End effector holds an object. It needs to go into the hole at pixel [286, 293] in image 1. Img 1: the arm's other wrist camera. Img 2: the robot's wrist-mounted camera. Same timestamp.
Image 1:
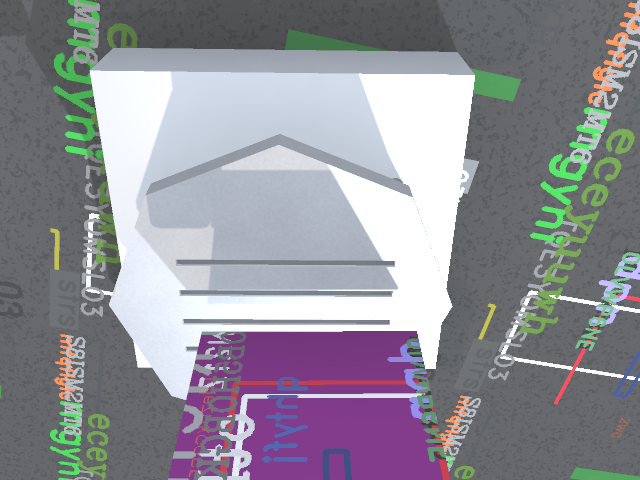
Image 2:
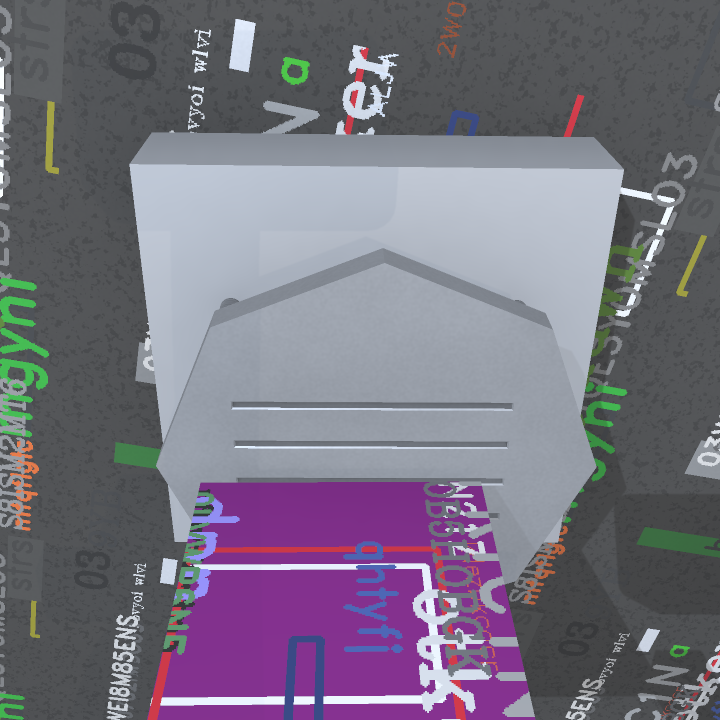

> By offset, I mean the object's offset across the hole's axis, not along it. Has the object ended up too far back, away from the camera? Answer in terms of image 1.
Yes
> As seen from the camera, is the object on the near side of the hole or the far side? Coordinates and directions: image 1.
far
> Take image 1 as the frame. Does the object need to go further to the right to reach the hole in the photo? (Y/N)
N
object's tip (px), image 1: (309, 332)
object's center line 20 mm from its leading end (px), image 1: (309, 387)
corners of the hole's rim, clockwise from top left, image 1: (184, 291), (387, 292), (387, 296), (184, 295)
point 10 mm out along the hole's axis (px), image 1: (285, 317)
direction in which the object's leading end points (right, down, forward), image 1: [-0.01, -0.50, 0.86]
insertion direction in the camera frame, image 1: [-0.01, -0.50, 0.86]
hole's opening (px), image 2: (370, 481)
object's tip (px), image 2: (341, 483)
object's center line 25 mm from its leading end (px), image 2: (341, 576)
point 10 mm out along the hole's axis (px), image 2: (372, 513)
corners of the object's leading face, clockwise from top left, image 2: (207, 482), (473, 481), (473, 484), (208, 485)
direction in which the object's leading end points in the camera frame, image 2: [-0.02, -0.50, 0.86]
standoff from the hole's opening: 8.3 mm
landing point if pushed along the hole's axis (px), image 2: (341, 457)
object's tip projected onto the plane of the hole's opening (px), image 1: (309, 312)
